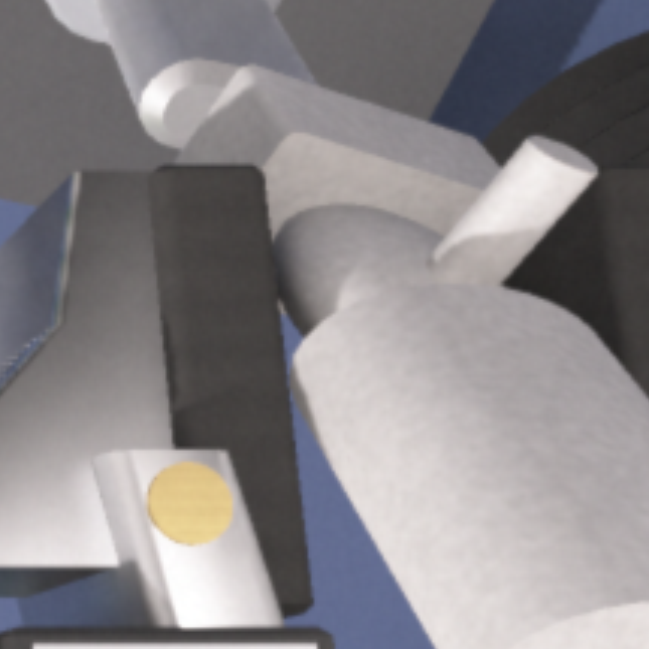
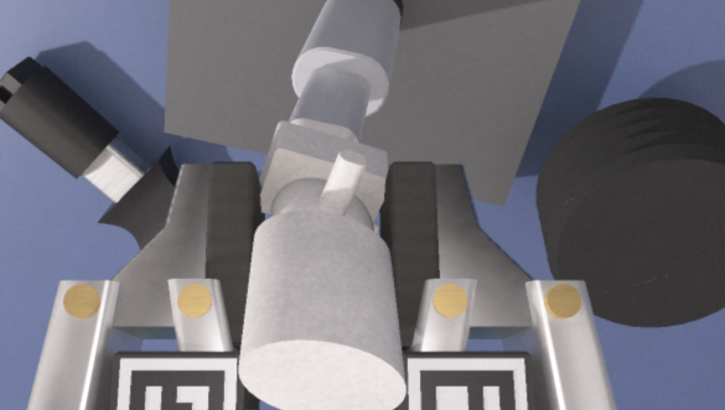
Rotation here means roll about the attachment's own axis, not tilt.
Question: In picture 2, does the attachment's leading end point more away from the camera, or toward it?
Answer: Away
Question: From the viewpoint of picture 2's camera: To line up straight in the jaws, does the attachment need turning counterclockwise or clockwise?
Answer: Counterclockwise
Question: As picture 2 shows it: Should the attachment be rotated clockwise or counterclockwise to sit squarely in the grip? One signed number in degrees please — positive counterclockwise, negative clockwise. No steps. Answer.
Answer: 18.6
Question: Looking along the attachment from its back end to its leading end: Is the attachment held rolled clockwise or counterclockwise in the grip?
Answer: Clockwise
